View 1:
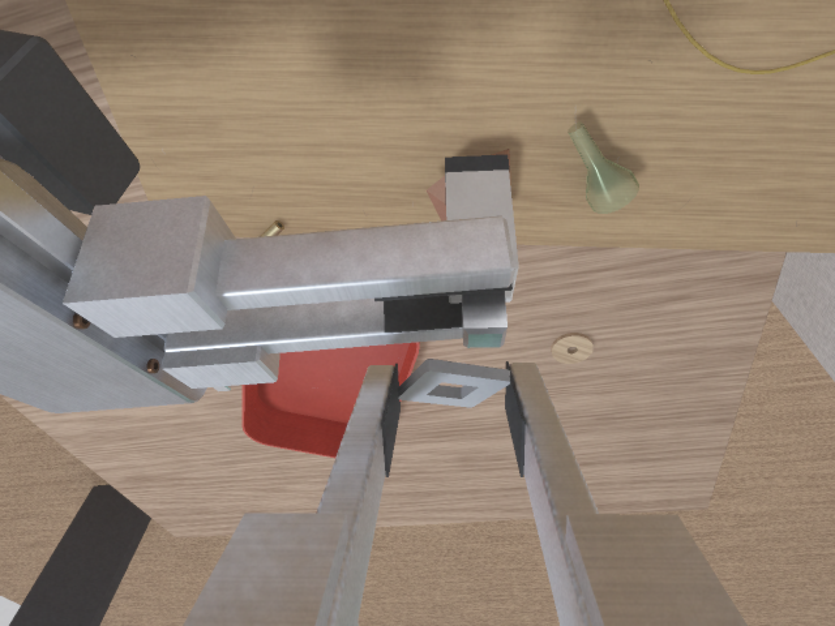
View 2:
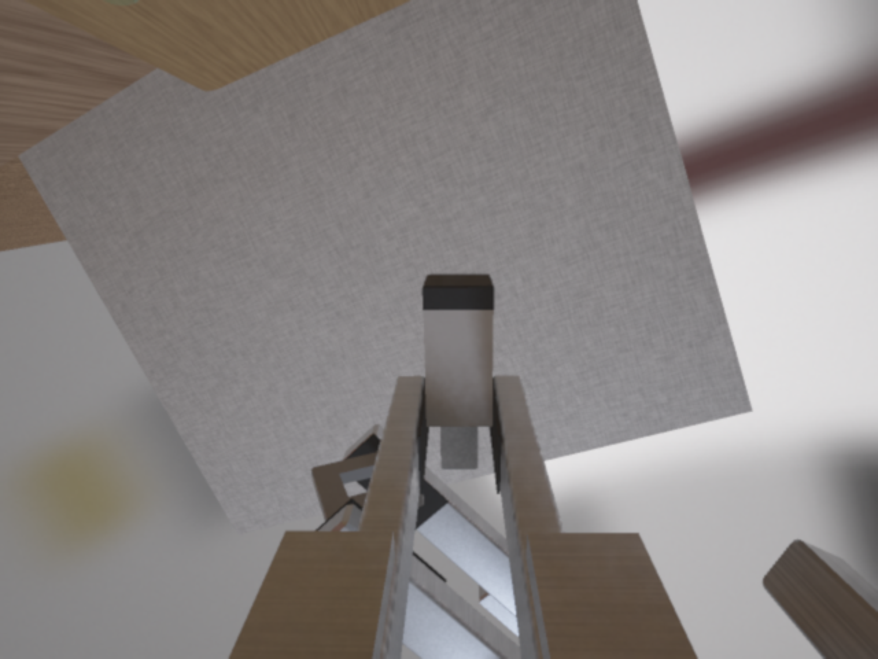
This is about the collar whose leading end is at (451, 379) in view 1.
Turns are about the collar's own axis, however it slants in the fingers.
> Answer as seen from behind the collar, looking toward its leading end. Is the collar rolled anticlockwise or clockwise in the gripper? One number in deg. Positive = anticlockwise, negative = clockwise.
-25
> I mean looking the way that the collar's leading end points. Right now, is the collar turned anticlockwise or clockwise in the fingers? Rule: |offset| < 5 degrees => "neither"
Clockwise
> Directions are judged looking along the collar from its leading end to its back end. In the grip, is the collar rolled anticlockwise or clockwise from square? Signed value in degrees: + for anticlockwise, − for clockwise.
25
